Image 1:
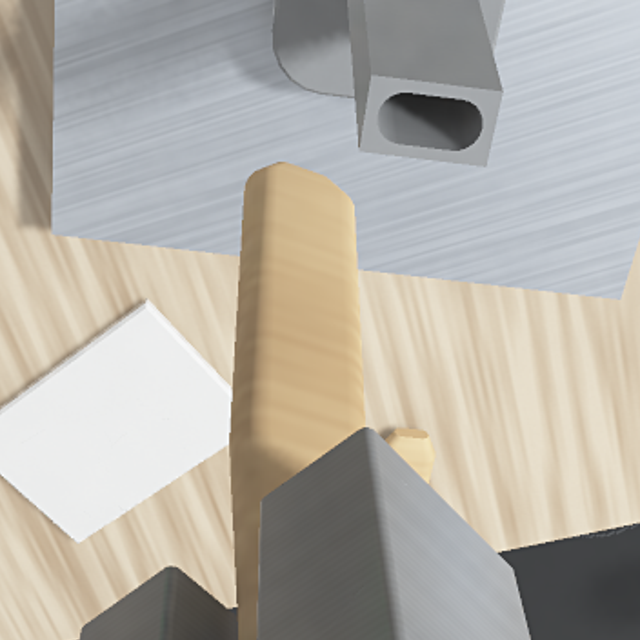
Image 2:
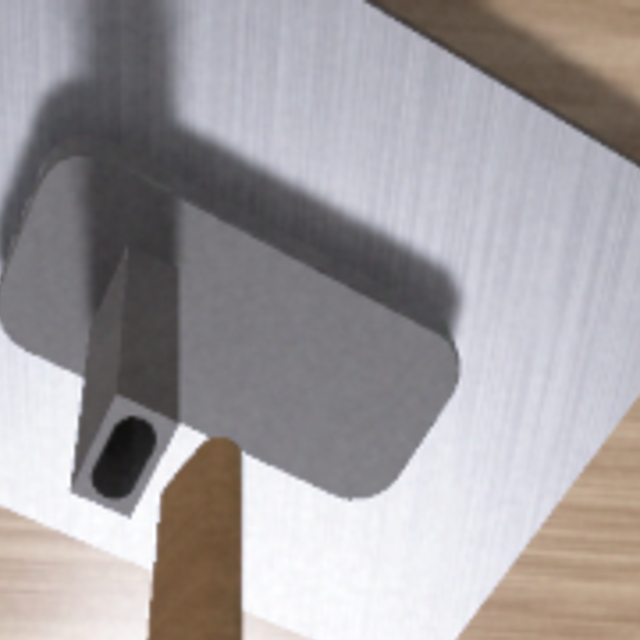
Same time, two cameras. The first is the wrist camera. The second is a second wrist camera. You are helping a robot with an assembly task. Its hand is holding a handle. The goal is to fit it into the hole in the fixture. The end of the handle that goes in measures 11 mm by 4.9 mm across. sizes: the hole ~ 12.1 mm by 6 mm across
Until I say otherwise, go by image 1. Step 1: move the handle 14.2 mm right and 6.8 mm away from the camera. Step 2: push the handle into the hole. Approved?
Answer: Not yet. Swing the handle's back end 2° toward the camera, pivoting on its leading end. Turn it 13° counterclockwise, as seen from its back end. Then make that move, and guide it straight in.
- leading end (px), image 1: [299, 182]
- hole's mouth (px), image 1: [430, 122]
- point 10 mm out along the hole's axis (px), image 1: [436, 159]
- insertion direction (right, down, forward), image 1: [0.00, -0.68, 0.73]
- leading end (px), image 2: [201, 462]
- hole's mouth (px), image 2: [123, 458]
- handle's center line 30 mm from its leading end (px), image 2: [195, 608]
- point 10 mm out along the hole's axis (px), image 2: [121, 496]
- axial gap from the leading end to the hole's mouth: 26.1 mm
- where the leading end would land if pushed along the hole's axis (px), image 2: [198, 364]
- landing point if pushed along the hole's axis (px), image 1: [299, 78]
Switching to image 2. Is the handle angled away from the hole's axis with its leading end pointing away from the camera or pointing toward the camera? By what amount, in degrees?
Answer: away, 1°
